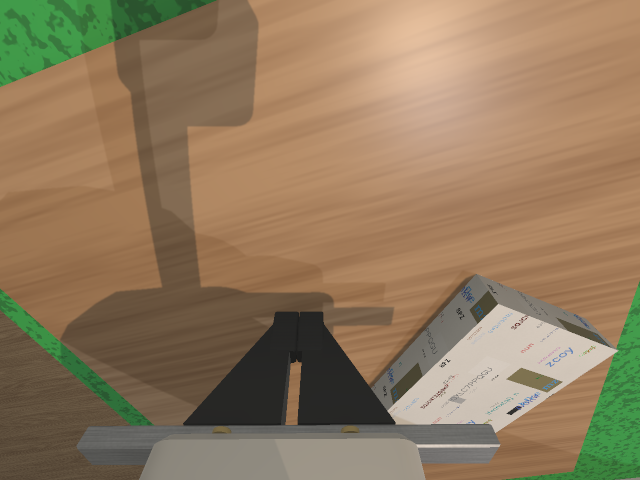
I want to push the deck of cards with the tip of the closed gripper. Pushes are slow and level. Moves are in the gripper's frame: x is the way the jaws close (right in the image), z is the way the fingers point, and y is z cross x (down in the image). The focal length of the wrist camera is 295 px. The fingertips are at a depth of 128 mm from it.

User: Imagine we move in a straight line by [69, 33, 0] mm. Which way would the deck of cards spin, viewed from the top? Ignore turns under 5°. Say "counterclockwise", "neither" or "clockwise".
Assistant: neither
